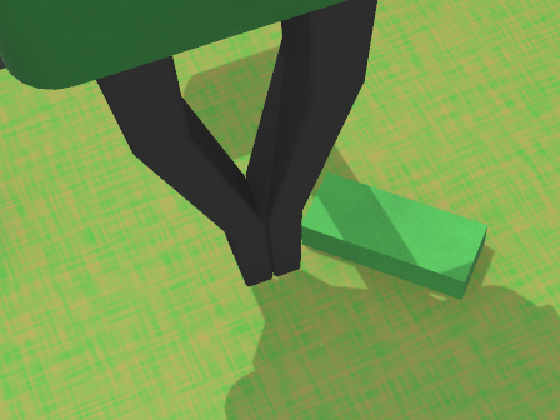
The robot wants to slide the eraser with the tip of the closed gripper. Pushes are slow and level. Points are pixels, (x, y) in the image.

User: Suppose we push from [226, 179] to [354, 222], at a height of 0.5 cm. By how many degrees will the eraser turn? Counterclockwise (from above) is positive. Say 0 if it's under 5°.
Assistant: 0

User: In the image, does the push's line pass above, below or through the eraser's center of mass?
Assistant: Through it

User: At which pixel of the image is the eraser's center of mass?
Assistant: [394, 235]

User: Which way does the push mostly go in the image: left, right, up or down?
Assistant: right
